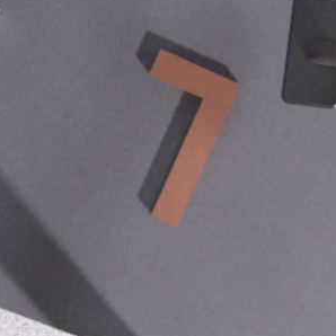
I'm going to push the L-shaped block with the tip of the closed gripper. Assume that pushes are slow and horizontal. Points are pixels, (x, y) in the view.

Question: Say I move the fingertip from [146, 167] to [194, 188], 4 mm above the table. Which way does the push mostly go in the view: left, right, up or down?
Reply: right

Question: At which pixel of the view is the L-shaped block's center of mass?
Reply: [191, 128]

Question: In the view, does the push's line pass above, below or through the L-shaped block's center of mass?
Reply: Below it

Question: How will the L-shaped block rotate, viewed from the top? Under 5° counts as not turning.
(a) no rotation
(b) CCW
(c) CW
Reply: b
